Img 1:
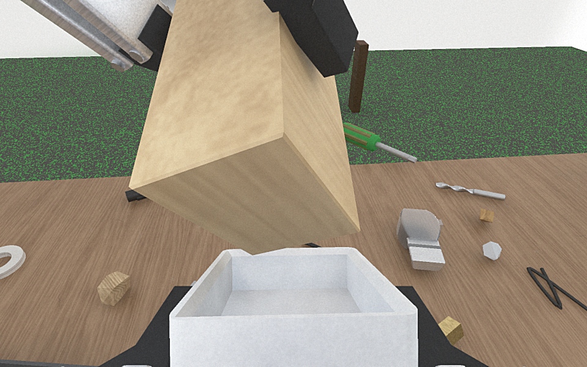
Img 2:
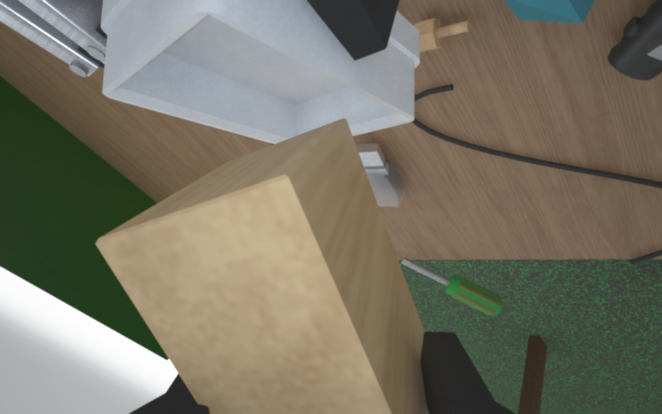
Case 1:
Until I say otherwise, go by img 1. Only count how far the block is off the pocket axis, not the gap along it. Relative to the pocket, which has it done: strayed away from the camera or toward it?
toward
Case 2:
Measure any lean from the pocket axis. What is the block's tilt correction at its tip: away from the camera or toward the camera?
The tip needs 33° away from the camera.
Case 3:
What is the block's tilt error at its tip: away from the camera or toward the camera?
The tip is off by 33° toward the camera.
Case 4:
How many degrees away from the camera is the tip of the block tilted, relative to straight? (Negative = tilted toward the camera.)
-33°
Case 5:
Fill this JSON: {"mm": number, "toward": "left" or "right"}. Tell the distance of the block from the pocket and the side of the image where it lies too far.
{"mm": 7.5, "toward": "left"}
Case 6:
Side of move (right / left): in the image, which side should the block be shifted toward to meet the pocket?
Right
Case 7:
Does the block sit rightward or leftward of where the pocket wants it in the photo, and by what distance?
Leftward, 7.5 mm
